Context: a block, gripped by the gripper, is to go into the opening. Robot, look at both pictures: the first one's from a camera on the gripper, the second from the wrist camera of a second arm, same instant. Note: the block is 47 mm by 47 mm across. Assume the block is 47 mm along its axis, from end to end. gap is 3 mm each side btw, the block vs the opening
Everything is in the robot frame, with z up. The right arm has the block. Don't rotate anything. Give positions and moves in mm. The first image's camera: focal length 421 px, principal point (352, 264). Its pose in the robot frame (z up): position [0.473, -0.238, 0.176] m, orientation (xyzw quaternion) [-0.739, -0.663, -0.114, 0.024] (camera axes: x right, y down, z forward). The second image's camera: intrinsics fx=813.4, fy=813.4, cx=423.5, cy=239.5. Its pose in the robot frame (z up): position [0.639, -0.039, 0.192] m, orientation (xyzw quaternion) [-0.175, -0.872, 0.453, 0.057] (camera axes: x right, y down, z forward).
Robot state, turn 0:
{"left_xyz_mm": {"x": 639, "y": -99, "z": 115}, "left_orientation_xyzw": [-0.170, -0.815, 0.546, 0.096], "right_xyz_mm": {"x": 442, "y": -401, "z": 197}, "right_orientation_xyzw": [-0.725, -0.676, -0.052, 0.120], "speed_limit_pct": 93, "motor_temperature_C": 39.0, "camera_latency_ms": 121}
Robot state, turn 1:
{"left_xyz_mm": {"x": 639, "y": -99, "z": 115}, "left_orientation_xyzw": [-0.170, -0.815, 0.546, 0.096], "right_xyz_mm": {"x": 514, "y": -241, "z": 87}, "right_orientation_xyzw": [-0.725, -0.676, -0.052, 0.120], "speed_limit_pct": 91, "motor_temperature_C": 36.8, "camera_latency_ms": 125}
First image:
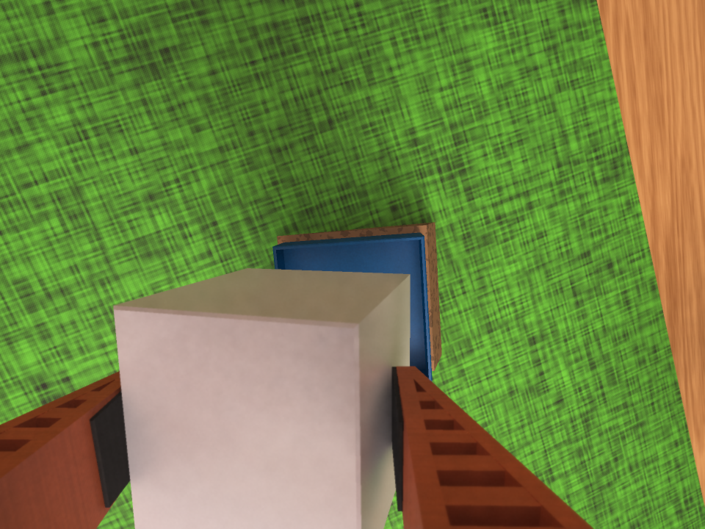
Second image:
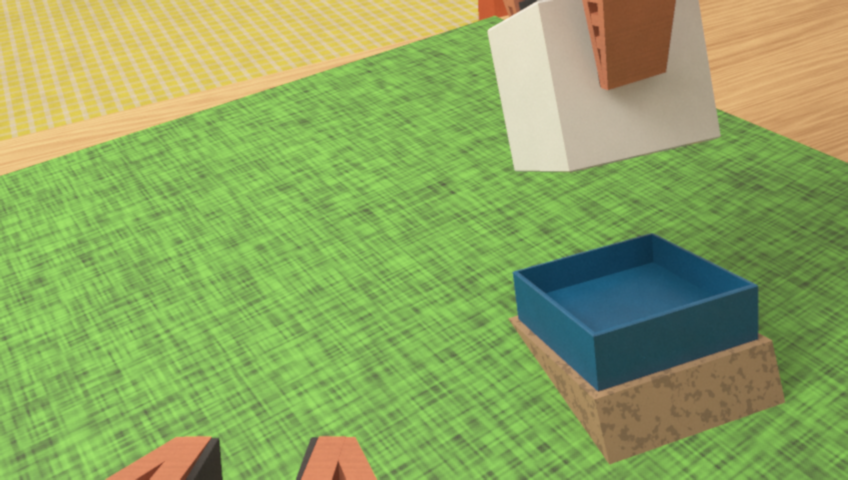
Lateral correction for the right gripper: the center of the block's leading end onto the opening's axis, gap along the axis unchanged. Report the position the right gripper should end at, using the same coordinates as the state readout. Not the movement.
{"x": 514, "y": -237, "z": 88}

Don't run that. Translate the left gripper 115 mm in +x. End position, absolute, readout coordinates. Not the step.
{"x": 754, "y": -99, "z": 115}

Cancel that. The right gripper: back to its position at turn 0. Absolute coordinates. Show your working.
Now at {"x": 514, "y": -241, "z": 87}
Move by {"x": -72, "y": -160, "z": 110}
x: 514 - 72 = 442
y: -241 - 160 = -401
z: 87 + 110 = 197
Answer: {"x": 442, "y": -401, "z": 197}
